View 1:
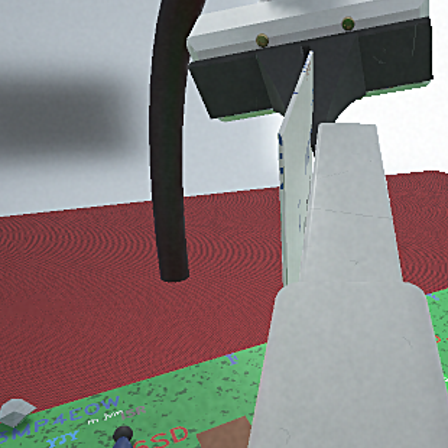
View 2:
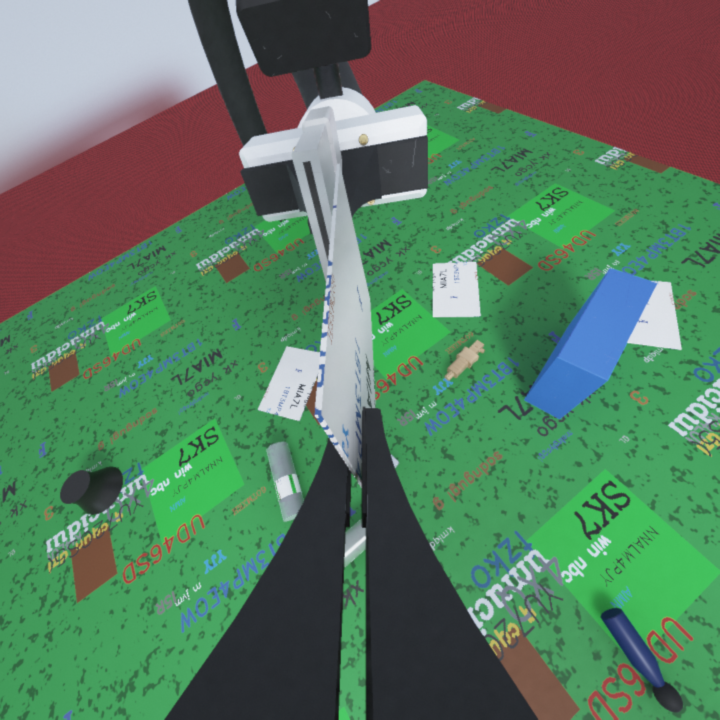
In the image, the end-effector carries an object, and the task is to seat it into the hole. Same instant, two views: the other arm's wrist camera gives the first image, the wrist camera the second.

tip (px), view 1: (284, 276)
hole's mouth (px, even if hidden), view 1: (346, 289)
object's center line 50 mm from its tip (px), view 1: (303, 174)
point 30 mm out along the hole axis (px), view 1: (346, 207)
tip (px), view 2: (356, 243)
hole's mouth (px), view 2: (326, 244)
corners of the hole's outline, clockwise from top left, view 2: (302, 162), (310, 160), (343, 302), (338, 302)
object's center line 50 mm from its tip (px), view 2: (357, 344)
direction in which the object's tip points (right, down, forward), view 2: [-0.01, -0.78, 0.63]
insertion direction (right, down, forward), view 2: [0.00, -0.74, 0.68]
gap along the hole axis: 3.6 mm
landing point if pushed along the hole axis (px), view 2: (356, 239)
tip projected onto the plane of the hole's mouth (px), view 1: (282, 289)
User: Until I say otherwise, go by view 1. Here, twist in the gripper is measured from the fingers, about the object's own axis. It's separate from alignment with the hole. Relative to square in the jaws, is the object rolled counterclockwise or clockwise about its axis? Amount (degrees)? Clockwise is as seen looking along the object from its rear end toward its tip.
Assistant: counterclockwise, 13 degrees
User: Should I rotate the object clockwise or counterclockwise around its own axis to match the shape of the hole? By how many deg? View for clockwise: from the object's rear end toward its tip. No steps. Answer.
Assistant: clockwise, 2 degrees
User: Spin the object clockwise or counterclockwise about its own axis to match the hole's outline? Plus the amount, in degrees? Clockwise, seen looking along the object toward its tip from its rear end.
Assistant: clockwise, 2 degrees
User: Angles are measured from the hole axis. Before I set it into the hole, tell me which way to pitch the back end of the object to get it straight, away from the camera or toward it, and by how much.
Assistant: Toward the camera by 4°
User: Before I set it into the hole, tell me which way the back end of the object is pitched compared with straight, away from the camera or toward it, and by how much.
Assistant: Away from the camera by 4°
